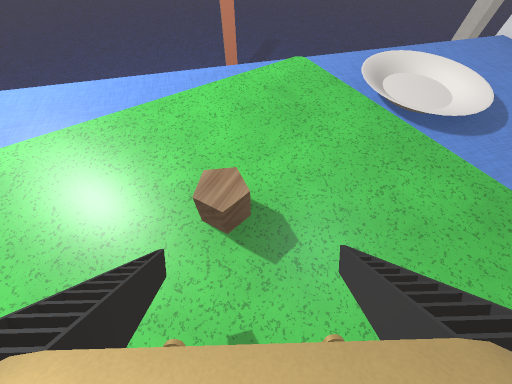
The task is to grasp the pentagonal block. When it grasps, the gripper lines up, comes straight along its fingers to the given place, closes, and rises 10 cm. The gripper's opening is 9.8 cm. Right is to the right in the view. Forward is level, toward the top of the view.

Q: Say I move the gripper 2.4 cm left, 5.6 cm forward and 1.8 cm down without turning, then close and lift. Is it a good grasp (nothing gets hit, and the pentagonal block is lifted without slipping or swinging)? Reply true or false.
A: true

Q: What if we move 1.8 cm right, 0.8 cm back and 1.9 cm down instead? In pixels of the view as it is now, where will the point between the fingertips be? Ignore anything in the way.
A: (282, 283)

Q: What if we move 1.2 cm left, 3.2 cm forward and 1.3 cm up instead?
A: (233, 200)

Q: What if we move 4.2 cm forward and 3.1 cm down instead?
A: (253, 219)

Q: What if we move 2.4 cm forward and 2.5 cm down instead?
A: (253, 237)

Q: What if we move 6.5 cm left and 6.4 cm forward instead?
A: (163, 172)

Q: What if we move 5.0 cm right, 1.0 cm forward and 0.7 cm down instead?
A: (334, 247)

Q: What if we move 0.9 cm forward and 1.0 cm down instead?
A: (253, 251)
